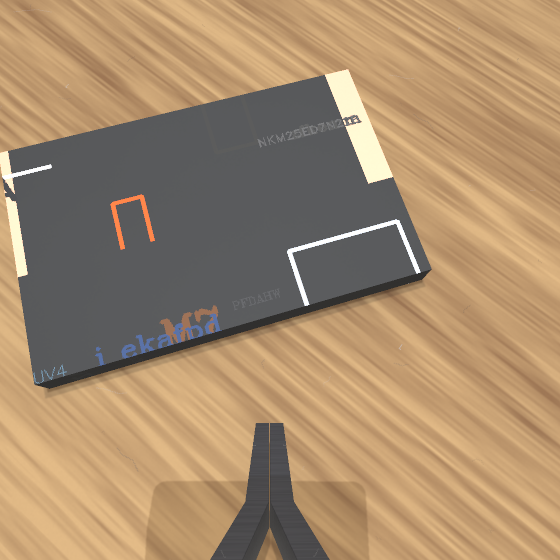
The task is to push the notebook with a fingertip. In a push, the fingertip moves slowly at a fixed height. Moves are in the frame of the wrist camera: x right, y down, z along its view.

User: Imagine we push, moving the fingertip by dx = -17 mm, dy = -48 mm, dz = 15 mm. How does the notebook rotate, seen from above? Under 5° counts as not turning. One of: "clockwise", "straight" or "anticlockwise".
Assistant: straight
